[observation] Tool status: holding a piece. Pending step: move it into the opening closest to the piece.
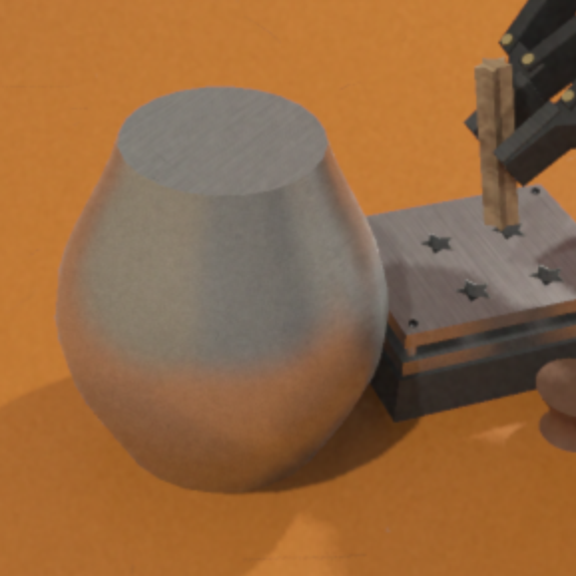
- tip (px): [501, 221]
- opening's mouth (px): [474, 290]
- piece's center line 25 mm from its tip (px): [498, 167]
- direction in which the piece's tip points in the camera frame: [0.13, 0.82, 0.56]
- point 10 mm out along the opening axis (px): [476, 271]
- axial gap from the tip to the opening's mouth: 33.1 mm
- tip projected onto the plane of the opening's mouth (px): [491, 286]
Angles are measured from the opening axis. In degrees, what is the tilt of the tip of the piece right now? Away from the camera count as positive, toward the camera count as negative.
-2°
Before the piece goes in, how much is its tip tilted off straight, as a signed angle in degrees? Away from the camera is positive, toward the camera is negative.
-2°
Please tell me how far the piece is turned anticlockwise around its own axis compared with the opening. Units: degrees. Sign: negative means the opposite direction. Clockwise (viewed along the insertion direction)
7
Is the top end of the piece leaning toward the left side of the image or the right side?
Left side
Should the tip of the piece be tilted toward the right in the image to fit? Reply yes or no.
no
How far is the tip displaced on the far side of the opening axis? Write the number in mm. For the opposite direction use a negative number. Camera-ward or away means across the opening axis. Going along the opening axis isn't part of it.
4.3
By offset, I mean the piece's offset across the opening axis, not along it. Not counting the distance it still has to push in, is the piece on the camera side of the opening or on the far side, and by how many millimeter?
On the far side, 4.3 mm.
